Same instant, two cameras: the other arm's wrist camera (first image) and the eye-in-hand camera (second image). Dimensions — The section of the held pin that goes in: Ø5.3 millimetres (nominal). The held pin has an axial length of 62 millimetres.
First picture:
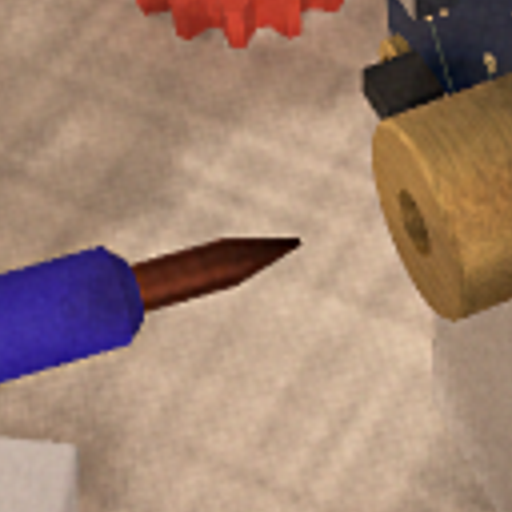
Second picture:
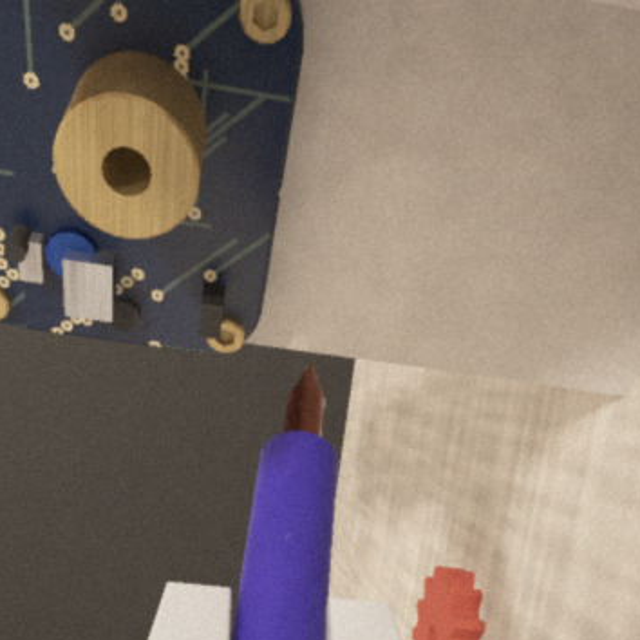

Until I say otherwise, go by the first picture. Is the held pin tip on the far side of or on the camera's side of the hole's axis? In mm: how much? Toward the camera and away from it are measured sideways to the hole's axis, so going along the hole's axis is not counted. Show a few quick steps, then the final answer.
The first picture: tip at (300, 242), hole at (414, 223)
The second picture: tip at (310, 366), hole at (126, 172)
Let g be the gap along the axis, d the offset away from the first picture's camera, and s the offset downward in the first picture
s ≈ -2.2 mm
In the first picture it looks 12.0 mm out along the axis: 0.96 g + 0.27 d = 12.0
In the second picture it looks 32.7 mm across the axis (right is positive): 0.92 d + 0.39 s = 32.7
Solving: g = 2.2 mm, d = 36.5 mm
=> Far side, 36.5 mm
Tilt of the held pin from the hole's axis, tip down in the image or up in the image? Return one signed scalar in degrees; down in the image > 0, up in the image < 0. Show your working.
Tip at (300, 242)
30 mm back along its center line: (23, 321)
If it were straight, that would be at (30, 344)
The difference has a component of 23.4 px up in the image
At about 10.01 px/mm, that's 23.4 / 10.01 = 2.3 mm
Its rear end leans asin(2.3 / 30) = 4° that way, so its tip points down in the image
=> 4
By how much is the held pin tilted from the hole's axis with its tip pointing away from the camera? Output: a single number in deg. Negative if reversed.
3
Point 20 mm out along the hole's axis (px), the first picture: (197, 307)
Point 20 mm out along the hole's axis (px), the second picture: (103, 254)
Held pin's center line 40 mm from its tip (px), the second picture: (285, 574)
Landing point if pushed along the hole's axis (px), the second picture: (310, 357)
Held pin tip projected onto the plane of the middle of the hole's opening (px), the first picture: (318, 235)
